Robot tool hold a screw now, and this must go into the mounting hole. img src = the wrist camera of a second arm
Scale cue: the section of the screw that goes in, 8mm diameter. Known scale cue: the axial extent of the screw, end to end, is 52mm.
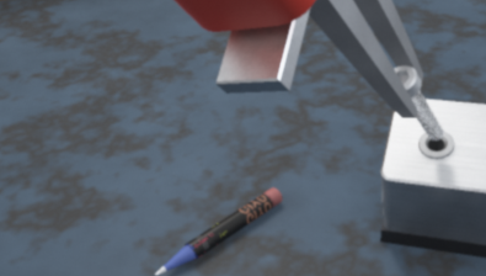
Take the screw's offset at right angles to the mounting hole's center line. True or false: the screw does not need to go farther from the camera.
False

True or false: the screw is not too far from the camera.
True

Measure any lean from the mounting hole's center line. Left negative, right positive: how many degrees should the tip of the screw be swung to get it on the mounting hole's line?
-17°

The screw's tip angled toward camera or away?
away

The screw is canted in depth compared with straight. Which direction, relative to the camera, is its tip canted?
Away from the camera

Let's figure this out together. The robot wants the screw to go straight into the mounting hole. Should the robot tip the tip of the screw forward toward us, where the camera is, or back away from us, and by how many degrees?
Forward toward us, 13 degrees.
